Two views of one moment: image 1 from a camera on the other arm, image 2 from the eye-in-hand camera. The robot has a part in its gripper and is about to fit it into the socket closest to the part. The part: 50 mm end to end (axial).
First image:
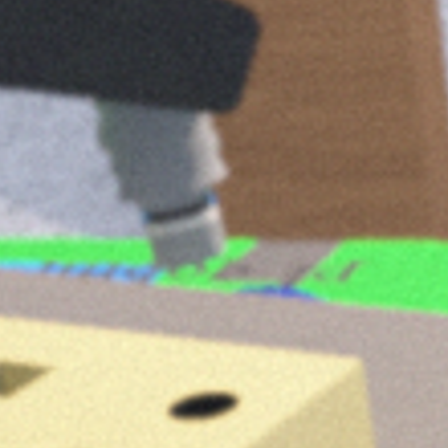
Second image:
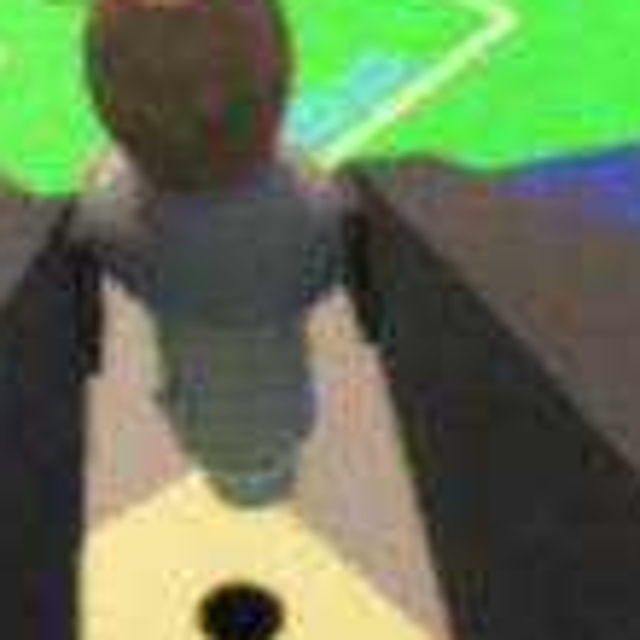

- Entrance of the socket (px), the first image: (203, 406)
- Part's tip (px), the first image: (191, 258)
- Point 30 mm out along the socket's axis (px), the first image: (155, 129)
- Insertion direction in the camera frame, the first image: [0.15, 0.90, 0.40]
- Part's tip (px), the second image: (253, 475)
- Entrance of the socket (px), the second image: (240, 616)
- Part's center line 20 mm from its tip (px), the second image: (225, 301)
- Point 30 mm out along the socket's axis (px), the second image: (248, 362)
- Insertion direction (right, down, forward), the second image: [-0.02, 0.73, 0.68]
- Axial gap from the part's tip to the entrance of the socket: 0.0163 m
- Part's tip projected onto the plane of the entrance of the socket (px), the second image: (248, 604)
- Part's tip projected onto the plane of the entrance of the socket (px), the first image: (216, 405)

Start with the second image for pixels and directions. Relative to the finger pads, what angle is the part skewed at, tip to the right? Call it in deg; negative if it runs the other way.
1.7

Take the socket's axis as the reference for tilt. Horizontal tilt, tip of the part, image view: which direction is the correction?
Left

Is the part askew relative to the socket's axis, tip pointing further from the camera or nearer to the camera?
Further

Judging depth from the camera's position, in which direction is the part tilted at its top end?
Toward the camera's position

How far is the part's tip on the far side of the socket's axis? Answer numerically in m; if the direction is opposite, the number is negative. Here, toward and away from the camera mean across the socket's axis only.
0.0012

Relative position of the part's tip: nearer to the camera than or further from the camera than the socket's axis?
Further

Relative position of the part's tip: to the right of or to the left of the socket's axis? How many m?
0.0006 m right

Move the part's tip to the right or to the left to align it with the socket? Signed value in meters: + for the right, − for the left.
-0.0006

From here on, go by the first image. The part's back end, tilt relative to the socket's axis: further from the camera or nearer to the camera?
Further
